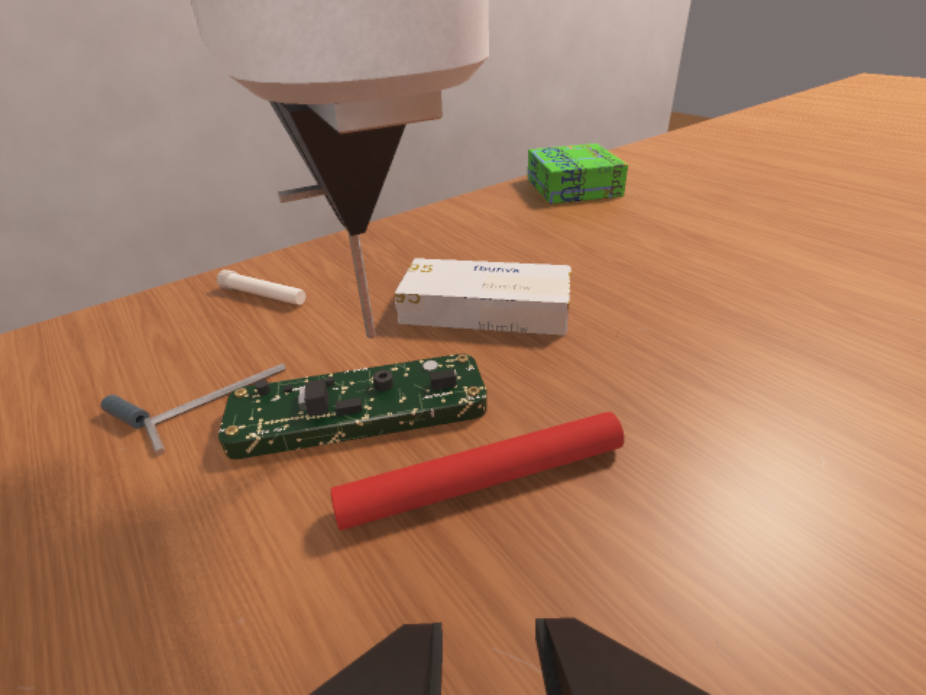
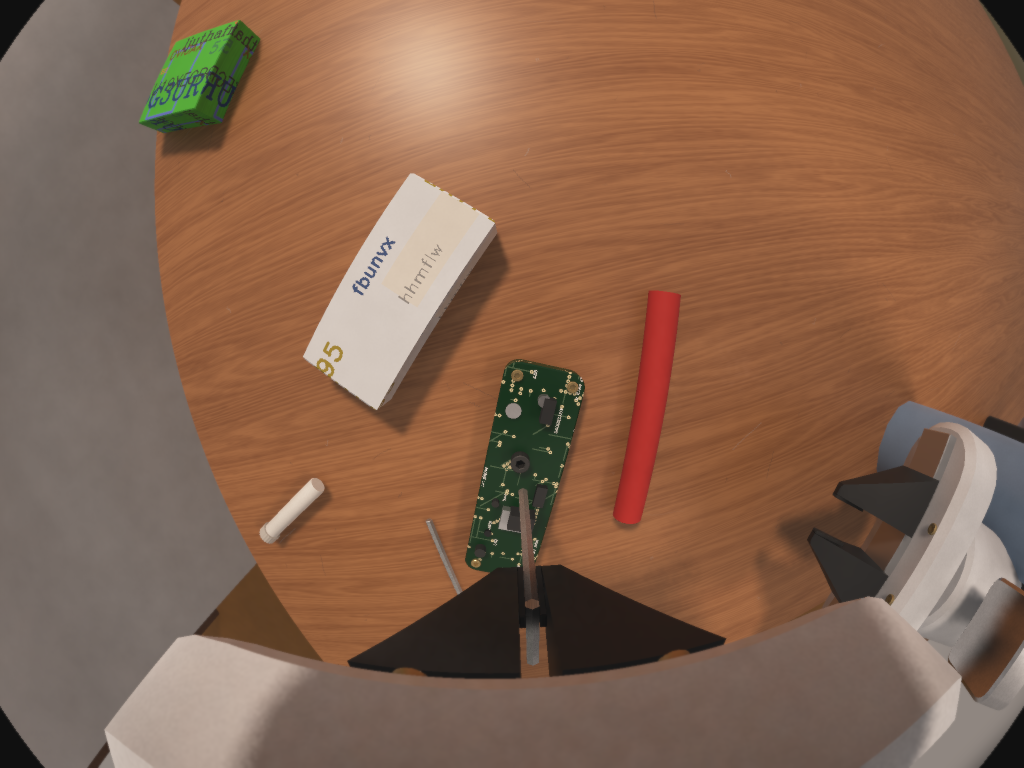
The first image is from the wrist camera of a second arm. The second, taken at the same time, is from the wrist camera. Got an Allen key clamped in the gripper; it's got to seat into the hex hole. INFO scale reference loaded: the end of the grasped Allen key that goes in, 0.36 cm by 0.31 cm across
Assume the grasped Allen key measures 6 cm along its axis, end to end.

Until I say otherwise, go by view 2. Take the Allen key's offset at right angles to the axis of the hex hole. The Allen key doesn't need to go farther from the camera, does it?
No, it doesn't.
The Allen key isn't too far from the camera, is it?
Yes, it is.
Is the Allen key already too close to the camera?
No
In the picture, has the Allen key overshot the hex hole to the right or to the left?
It has overshot to the right.
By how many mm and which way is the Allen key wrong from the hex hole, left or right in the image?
0.7 mm right
